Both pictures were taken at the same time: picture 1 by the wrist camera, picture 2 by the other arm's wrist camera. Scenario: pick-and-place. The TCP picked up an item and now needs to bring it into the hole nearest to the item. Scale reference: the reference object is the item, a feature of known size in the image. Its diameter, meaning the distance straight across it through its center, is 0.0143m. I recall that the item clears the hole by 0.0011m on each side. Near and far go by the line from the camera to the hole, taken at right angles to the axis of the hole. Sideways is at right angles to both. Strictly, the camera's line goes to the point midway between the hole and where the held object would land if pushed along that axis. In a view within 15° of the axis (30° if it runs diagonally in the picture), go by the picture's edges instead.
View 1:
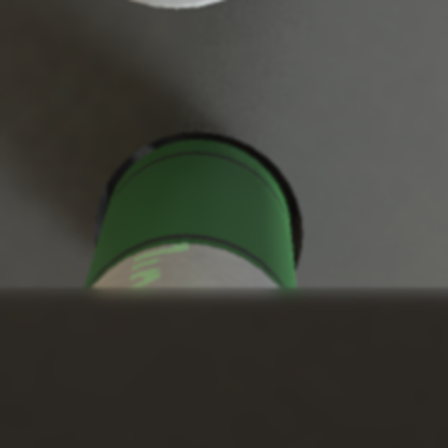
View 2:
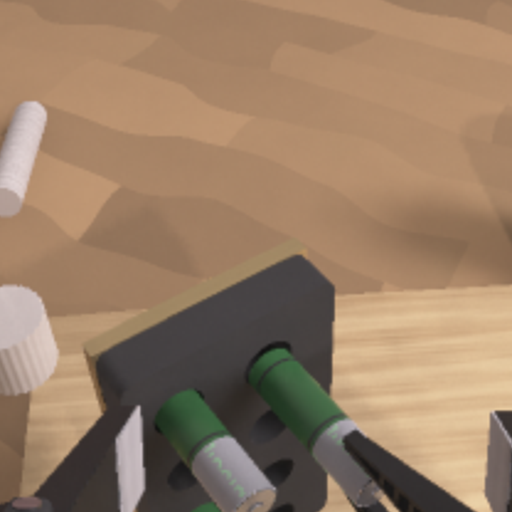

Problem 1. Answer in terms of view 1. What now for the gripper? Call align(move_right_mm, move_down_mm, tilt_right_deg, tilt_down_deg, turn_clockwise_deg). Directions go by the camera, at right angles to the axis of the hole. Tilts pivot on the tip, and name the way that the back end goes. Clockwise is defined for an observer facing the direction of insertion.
align(0.0, 0.8, 0, 0, 0)
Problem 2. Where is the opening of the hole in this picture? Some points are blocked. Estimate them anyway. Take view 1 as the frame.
[198, 234]
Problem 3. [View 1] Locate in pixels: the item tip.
[197, 228]
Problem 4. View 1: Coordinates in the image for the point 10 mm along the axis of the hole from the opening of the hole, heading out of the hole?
[194, 269]
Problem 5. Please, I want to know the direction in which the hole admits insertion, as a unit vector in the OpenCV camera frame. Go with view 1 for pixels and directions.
[0.01, -0.23, 0.97]
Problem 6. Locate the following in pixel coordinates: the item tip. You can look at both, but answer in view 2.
[268, 367]
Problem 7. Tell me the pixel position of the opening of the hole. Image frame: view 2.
[268, 363]
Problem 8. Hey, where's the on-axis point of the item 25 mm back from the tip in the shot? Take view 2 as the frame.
[320, 425]
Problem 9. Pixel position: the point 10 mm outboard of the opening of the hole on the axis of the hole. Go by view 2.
[288, 386]
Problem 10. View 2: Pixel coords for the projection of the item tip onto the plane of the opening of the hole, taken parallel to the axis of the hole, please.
[266, 364]
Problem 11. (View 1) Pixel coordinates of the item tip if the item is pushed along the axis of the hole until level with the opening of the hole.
[198, 224]
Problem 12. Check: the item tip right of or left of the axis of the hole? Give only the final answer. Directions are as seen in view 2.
left
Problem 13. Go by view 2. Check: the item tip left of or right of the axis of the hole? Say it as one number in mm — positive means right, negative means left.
-0.7
